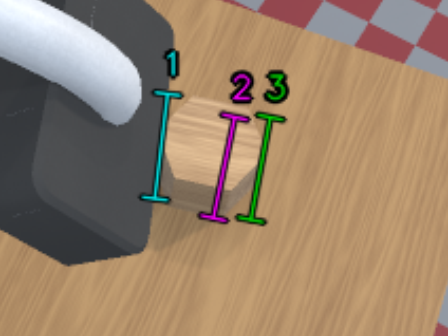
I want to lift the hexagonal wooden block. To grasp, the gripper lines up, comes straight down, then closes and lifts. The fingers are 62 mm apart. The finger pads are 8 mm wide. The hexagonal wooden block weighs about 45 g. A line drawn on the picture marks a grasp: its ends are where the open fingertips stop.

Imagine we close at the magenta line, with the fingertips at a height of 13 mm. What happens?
It's held firmly, and lifts cleanly.
